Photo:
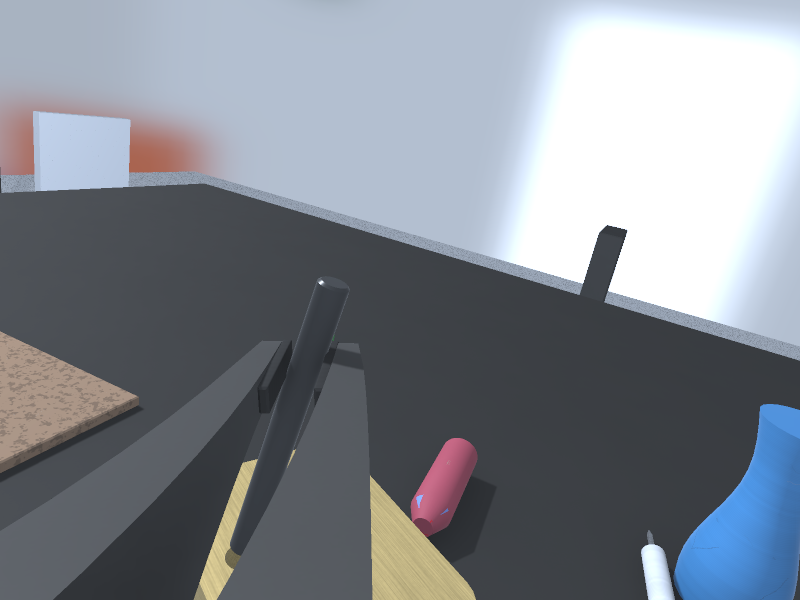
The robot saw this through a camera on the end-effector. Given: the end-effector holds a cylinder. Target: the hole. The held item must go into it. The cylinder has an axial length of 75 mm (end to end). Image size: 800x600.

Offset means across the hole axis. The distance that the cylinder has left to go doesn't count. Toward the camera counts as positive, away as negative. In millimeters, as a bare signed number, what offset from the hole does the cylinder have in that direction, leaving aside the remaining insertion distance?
0.8

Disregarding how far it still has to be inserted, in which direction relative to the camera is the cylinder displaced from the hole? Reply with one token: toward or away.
toward

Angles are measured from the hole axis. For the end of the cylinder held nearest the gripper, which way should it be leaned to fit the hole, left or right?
left

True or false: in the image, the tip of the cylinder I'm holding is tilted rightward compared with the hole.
False
